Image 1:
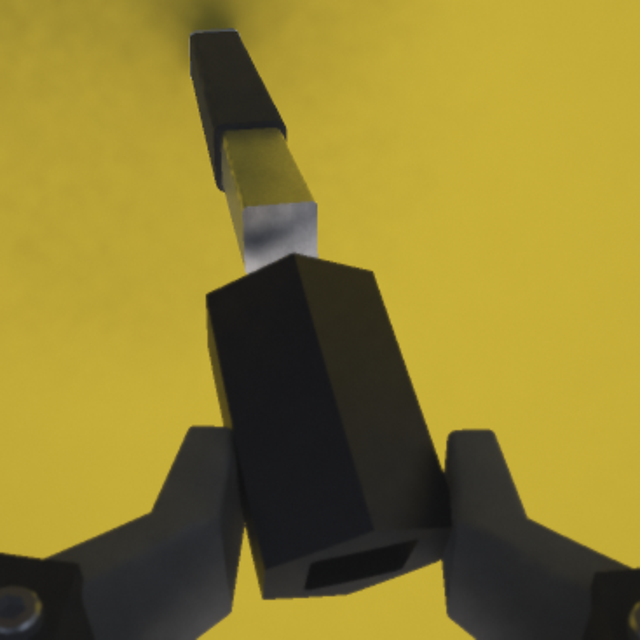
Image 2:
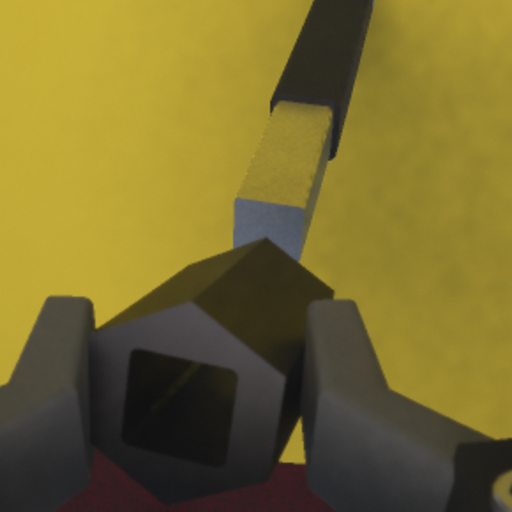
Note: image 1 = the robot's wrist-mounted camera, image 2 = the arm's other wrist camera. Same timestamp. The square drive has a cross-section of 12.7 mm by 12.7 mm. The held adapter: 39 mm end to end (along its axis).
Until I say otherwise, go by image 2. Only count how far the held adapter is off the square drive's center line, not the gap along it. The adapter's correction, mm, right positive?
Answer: -2.9 mm
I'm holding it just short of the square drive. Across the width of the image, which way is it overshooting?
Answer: To the right.
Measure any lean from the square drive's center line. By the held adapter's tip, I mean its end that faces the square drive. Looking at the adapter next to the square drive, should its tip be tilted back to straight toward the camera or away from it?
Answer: Its tip should be tilted back toward the camera.
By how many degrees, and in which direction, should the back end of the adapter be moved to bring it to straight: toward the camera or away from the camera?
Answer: 24°, away from the camera
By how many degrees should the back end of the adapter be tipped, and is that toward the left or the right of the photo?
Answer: 8°, toward the right.
